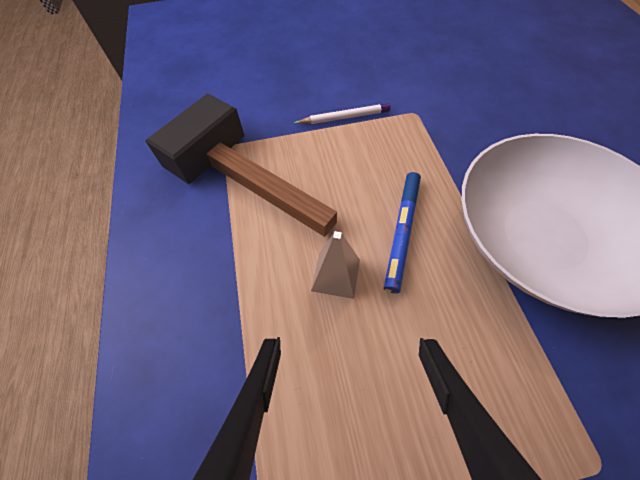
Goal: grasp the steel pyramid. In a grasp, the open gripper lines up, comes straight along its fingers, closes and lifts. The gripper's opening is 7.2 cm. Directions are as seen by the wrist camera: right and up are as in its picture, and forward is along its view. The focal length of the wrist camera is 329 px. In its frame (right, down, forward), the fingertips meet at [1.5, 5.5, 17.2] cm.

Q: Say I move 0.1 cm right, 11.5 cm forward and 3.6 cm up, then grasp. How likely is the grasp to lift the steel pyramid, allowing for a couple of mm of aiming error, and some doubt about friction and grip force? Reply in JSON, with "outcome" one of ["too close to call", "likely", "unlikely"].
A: {"outcome": "too close to call"}

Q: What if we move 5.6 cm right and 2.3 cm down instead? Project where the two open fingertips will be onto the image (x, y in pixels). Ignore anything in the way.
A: [386, 389] and [526, 390]

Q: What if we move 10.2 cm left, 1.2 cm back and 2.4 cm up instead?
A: [69, 303] and [215, 303]
